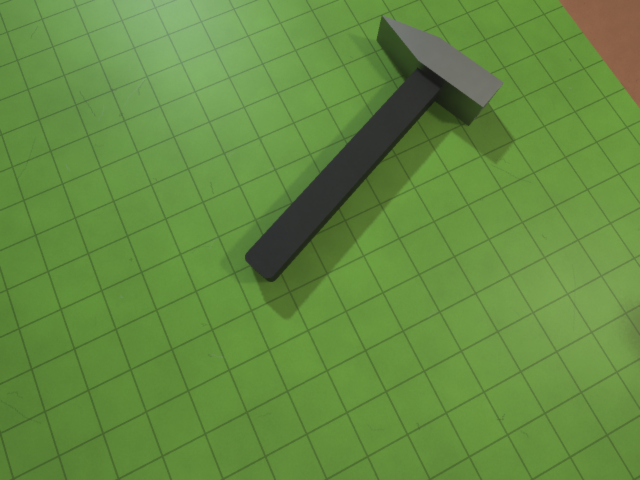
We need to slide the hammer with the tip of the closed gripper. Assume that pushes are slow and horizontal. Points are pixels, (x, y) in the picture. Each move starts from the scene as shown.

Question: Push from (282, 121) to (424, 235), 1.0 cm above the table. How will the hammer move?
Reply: It slides, and turns counterclockwise by about 45° (seen from above).

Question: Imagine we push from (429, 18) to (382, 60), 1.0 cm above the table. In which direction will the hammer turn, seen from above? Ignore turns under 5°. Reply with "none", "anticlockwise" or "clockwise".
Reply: anticlockwise

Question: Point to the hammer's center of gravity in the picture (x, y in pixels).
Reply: (431, 83)

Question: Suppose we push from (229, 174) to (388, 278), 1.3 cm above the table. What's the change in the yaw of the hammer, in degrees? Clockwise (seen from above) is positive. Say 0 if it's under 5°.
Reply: -34

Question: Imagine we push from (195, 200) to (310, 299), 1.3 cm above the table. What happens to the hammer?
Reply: It slides, and turns counterclockwise by about 20° (seen from above).
